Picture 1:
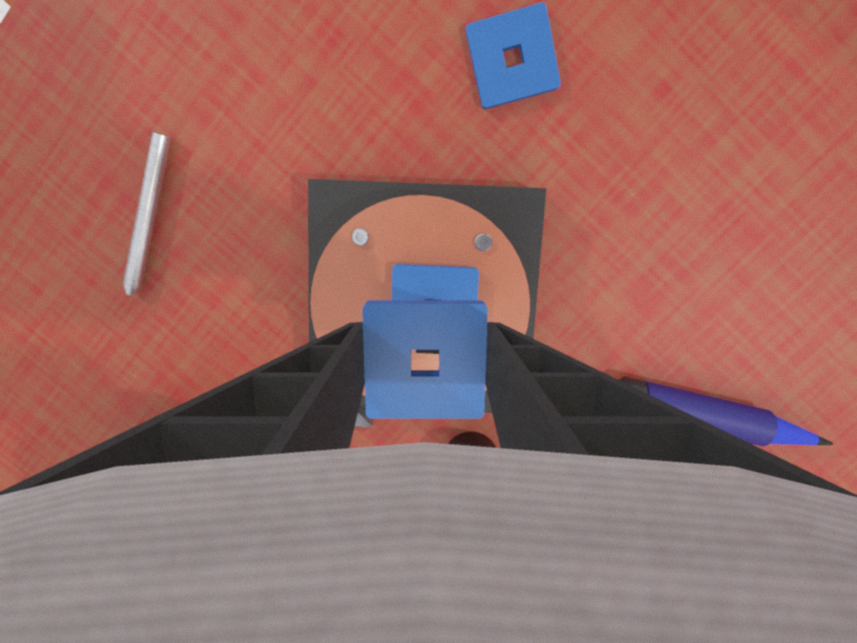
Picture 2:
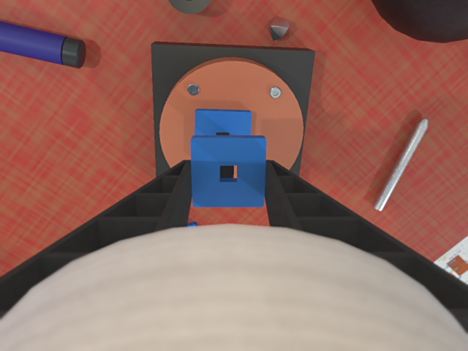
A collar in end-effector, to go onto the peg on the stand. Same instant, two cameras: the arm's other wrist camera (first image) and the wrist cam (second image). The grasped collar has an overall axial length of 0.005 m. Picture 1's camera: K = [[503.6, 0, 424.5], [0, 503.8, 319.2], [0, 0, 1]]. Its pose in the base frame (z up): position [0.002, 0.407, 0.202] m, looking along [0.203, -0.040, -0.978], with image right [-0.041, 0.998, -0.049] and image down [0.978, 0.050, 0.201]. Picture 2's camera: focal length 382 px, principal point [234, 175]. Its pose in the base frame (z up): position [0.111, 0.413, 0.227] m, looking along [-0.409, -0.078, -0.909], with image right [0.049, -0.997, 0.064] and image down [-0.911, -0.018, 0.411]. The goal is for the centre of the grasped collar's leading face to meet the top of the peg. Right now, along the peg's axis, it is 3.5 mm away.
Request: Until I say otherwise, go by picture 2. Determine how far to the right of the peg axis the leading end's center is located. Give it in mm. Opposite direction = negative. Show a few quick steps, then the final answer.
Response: Leading end at [228, 170], peg at [226, 174]
Gap along the axis ≈ 3.5 mm
Pushed straight on, it lands at [228, 167]
Its miss has a component of 2.3 px to the right
Scale that way ≈ 2.13 px/mm
Offset = 2.3 / 2.13 = 1.1 mm
Final answer: 1.1
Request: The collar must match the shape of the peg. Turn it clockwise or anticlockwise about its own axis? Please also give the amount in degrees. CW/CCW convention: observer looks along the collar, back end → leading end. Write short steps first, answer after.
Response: Across its leading end, its midline runs from [192, 170] to [264, 170]
Matched to the peg, that would run from [192, 168] to [264, 171]
So it's rolled about 2° anticlockwise
Final answer: Clockwise, 2 degrees
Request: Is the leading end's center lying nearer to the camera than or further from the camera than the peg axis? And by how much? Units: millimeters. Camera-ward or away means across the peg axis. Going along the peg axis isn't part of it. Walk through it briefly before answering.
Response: Picture 2: leading end at [228, 170], peg at [226, 174]
Picture 1: leading end at [425, 357], peg at [428, 342]
Let g be the gap along the axis, d the offset away from picture 2's camera, and s the offset to the right in picture 2
s ≈ 1.1 mm
In picture 2 it looks -1.7 mm out along the axis: 0.41 g + 0.91 d - 0.01 s = -1.7
In picture 1 it looks 4.3 mm out along the axis: 0.25 g - 0.93 d + 0.27 s = 4.3
Solving: g = 3.4 mm, d = -3.4 mm
Final answer: Nearer, 3.4 mm
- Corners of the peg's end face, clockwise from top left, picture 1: [416, 329], [440, 331], [439, 354], [415, 353]
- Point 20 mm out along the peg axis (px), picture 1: [424, 361]
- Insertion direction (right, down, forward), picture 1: [0.05, -0.20, 0.98]
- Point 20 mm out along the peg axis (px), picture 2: [228, 193]
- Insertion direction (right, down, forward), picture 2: [-0.06, -0.41, 0.91]
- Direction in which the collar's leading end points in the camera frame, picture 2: [-0.01, -0.35, 0.94]
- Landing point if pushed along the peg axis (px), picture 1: [425, 353]
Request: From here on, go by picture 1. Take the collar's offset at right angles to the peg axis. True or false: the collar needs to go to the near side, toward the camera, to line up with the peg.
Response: True
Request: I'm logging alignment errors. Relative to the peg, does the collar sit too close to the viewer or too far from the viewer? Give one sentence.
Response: It sits too far from the viewer.
